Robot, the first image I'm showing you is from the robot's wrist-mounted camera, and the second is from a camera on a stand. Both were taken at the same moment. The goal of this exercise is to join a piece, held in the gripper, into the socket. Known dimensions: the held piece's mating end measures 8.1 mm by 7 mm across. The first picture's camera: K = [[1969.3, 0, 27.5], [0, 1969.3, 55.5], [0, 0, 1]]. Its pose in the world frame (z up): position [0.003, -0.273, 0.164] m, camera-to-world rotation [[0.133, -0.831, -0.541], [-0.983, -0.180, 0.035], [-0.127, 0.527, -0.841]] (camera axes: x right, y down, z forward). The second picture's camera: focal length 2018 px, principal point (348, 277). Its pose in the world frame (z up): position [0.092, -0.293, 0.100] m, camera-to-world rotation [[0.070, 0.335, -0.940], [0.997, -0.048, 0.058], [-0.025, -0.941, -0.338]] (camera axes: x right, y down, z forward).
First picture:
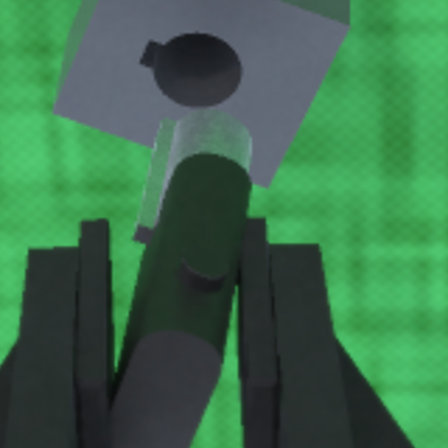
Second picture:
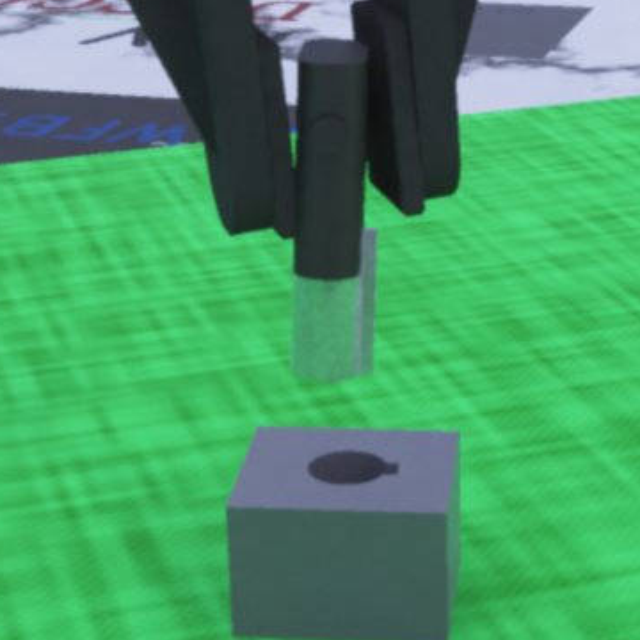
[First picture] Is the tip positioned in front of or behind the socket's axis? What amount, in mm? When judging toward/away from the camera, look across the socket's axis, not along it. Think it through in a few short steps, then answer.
The first picture: tip at (211, 140), socket at (197, 70)
The second picture: tip at (326, 370), socket at (347, 467)
Let g be the gap along the axis, d the offset away from the first picture's camera, and s the offset to the right in the first picture
s ≈ 1.8 mm
In the first picture it looks 5.8 mm out along the axis: 0.54 g + 0.84 d - 0.01 s = 5.8
In the second picture it looks 9.5 mm out along the axis: 0.91 g + 0.42 d - 0.07 s = 9.5
Solving: g = 10.5 mm, d = 0.2 mm
Answer: 0.2 mm behind
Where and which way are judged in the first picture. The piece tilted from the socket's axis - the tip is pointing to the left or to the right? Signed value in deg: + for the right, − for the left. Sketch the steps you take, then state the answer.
Tip at (211, 140)
30 mm back along its center line: (163, 390)
If it were straight, that would be at (191, 374)
The difference has a component of 27.1 px to the left
At about 13.85 px/mm, that's 27.1 / 13.85 = 2.0 mm
Its rear end leans asin(2.0 / 30) = 4° that way, so its tip points to the right
Answer: 4
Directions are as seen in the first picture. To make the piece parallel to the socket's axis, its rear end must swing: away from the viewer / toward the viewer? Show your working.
If it were straight, the piece would be seen about 34° from end-on
It's seen about 38° from end-on
Its rear end leans 38 - 34 = 4° away from the viewer, so its tip points toward the viewer
Answer: Toward
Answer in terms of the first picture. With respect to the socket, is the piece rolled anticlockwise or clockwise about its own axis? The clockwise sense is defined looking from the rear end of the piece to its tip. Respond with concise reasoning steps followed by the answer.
Across its tip, its midline runs from (166, 126) to (257, 154)
Matched to the socket, that would run from (167, 123) to (256, 157)
So it's rolled about 4° anticlockwise
Answer: Anticlockwise
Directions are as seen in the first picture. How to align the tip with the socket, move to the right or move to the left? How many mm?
1.8 mm left
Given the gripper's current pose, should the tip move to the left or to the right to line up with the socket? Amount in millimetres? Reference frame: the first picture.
1.8 mm left
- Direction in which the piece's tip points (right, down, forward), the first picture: [0.19, -0.57, 0.80]
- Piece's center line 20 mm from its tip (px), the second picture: (331, 171)
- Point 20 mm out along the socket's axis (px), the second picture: (342, 279)
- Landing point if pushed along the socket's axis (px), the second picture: (329, 468)
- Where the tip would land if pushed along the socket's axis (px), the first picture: (217, 73)
